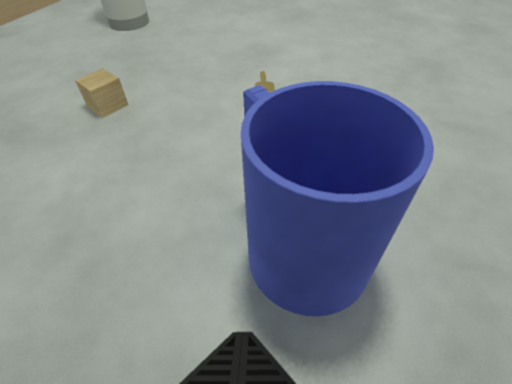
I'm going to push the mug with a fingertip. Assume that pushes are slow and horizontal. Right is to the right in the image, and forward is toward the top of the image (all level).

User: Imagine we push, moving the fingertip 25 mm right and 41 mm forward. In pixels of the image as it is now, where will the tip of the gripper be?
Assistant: (285, 271)

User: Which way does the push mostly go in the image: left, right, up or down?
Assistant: up

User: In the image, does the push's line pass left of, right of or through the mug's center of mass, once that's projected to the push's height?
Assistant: Through it

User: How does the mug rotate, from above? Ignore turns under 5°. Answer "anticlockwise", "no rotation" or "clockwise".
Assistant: no rotation

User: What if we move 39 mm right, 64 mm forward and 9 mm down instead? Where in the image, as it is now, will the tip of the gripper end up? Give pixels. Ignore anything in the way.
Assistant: (303, 246)

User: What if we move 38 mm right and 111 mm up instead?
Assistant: (365, 210)
